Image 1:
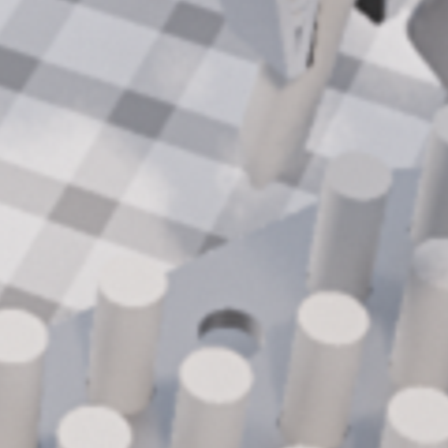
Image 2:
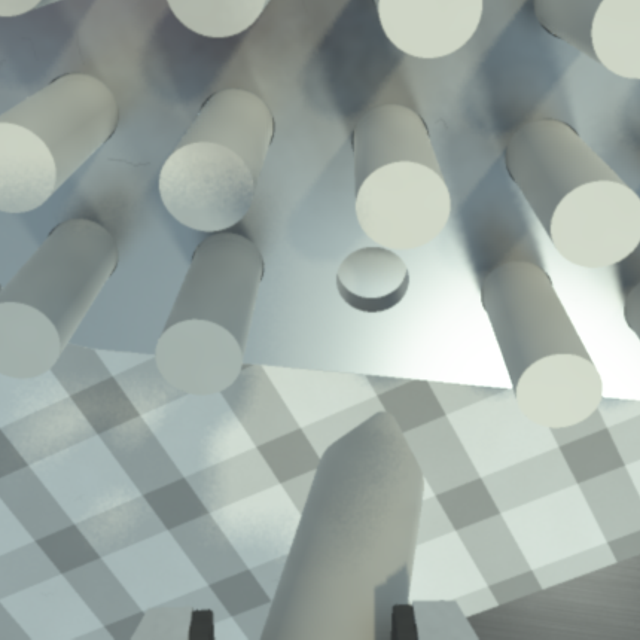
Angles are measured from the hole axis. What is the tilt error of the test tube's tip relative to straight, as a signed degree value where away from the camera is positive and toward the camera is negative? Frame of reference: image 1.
-8°
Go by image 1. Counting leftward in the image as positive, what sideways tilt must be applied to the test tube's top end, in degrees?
7°
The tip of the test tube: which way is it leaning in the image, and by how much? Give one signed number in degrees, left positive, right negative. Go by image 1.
7°
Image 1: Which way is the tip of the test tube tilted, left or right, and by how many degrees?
Left, 7 degrees
